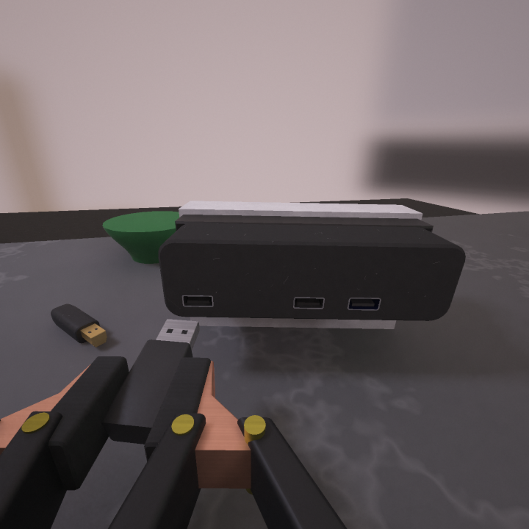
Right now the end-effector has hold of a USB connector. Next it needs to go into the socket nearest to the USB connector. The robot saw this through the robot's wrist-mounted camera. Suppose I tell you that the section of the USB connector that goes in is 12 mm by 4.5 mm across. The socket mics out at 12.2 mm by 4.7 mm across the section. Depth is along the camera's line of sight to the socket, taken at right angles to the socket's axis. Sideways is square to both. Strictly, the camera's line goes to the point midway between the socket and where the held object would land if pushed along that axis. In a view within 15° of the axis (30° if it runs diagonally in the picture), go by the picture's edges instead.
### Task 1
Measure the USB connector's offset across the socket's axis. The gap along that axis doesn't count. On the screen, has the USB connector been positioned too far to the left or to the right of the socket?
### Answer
It has been positioned too far to the left.

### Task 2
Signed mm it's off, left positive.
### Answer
1.3 mm

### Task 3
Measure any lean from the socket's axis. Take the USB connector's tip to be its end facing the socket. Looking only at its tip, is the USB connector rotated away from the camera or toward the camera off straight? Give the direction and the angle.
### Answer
Toward the camera, 12°

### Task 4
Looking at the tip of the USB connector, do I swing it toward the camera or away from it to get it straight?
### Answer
Away

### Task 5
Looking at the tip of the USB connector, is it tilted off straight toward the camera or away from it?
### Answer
Toward
